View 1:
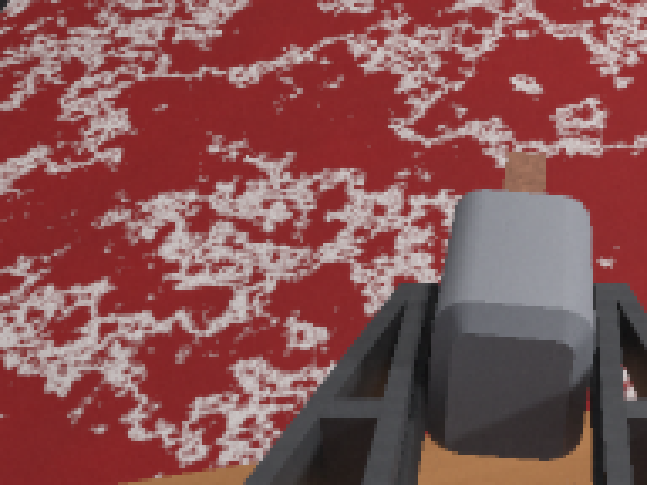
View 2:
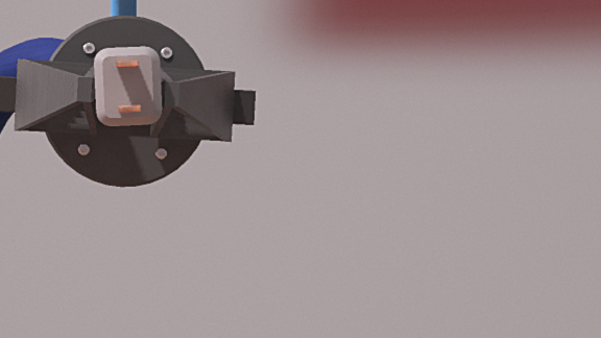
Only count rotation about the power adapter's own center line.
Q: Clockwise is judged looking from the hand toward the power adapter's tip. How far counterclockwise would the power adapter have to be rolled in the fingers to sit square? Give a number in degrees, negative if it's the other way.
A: 6
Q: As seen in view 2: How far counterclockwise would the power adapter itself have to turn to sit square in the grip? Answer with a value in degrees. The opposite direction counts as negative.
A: -6
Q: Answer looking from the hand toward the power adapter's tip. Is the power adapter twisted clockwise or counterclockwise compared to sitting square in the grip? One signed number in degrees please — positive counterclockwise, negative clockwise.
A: -6
